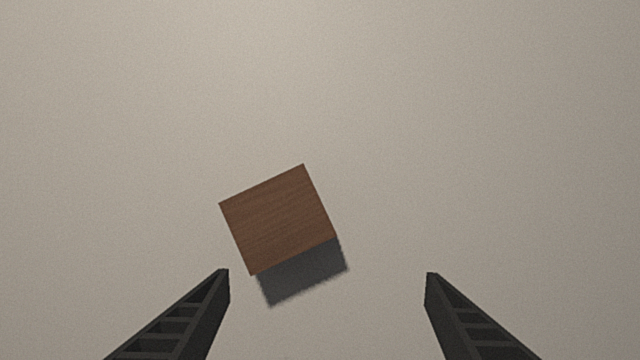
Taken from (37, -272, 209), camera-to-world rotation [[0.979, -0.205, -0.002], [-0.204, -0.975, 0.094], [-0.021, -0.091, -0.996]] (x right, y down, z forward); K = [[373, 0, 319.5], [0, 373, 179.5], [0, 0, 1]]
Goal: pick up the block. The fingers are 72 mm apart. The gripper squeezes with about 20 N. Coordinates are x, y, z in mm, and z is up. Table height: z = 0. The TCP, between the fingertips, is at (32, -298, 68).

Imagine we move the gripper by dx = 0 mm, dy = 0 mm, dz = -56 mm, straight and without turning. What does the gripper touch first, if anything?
The block
